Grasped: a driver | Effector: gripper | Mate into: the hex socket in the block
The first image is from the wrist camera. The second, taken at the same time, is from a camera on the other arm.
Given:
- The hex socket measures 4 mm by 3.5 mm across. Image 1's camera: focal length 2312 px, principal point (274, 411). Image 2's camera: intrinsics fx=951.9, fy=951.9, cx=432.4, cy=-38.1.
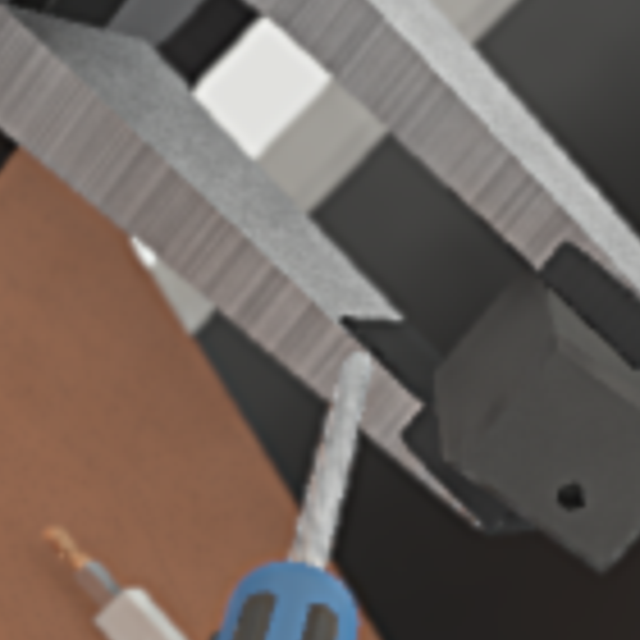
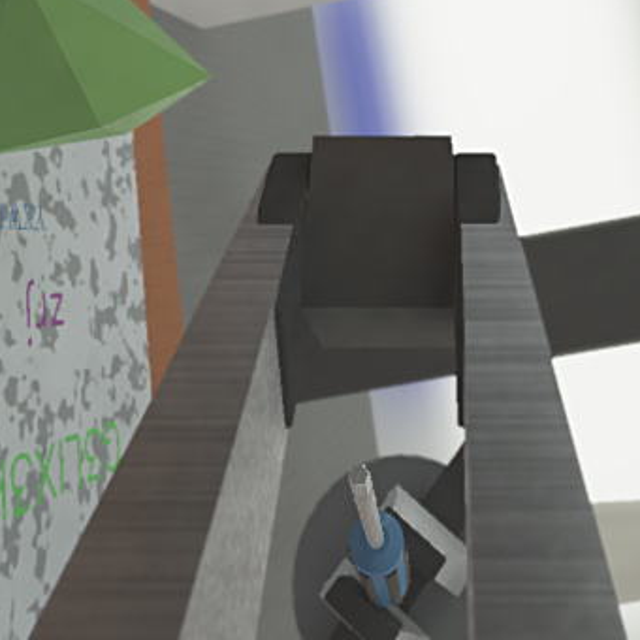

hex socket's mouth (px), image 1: (572, 496)
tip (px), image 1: (358, 364)
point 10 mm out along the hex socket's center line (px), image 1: (580, 534)
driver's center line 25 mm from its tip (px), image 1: (337, 444)
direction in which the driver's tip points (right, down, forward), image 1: [0.12, -0.35, 0.93]
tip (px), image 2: (358, 475)
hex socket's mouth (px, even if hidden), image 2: (365, 256)
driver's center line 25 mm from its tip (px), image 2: (366, 504)
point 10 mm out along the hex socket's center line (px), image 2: (369, 272)
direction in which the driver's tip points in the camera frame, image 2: [0.01, -0.63, -0.78]
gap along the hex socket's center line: 5.6 mm
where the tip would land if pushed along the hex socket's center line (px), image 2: (355, 471)
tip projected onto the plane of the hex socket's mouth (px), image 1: (357, 345)

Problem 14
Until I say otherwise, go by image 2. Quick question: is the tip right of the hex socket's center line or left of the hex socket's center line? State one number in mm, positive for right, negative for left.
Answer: -0.2

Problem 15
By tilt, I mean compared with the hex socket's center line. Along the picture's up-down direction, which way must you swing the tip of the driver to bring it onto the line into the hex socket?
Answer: Downward

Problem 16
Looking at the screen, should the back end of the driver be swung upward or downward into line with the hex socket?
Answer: upward

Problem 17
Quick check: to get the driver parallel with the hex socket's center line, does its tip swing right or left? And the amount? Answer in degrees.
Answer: 1 degree left

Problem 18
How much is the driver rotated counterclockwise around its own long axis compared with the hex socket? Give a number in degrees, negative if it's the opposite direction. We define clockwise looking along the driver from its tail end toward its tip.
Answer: 20

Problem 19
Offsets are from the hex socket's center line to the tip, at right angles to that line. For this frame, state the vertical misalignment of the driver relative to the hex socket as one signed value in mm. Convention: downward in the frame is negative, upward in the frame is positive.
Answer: -31.9 mm

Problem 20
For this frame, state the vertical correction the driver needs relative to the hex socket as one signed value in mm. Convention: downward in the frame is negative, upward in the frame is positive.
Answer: +31.9 mm

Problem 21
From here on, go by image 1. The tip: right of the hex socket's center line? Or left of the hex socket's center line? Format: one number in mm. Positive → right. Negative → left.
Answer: -22.2

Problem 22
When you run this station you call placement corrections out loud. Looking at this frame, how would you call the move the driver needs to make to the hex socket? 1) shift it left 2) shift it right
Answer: 2

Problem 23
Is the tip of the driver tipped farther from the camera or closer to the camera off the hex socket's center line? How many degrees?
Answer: 4 degrees farther
